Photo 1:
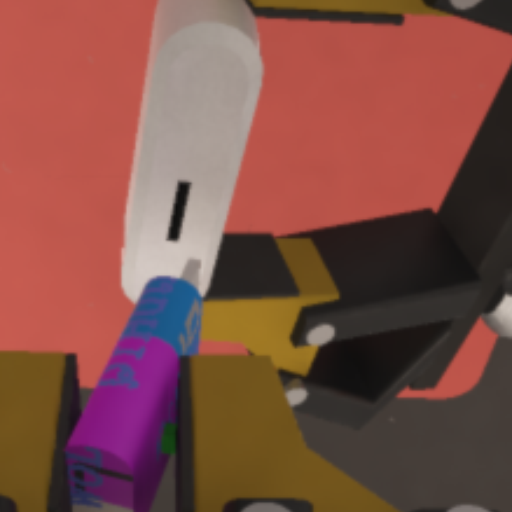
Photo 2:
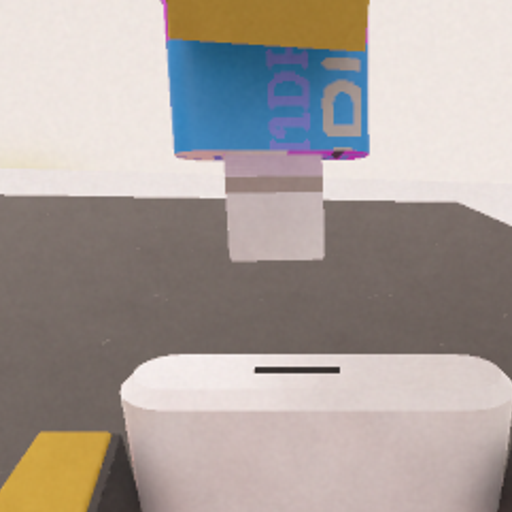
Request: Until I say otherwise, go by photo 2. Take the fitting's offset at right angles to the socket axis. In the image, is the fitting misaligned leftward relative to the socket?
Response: Yes
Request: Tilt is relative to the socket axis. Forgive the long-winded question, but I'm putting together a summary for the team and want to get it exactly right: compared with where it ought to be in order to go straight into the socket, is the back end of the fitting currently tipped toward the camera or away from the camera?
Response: Away
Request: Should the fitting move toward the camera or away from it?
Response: away
